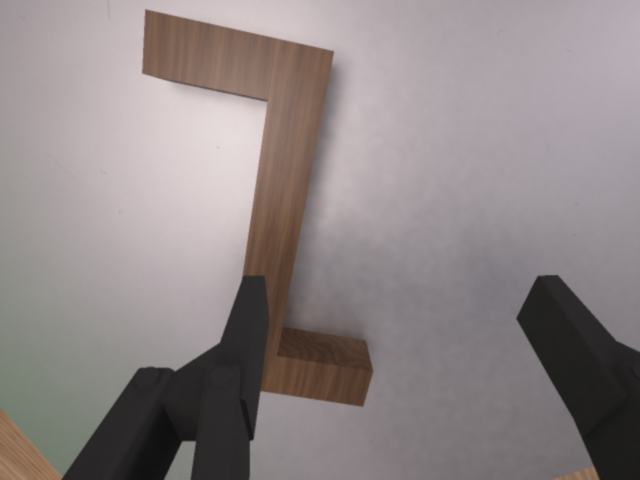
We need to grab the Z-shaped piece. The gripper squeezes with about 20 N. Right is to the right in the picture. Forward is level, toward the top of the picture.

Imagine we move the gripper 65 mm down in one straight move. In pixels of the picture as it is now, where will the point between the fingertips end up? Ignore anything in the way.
(367, 235)

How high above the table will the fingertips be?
3 mm

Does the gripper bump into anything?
Yes.
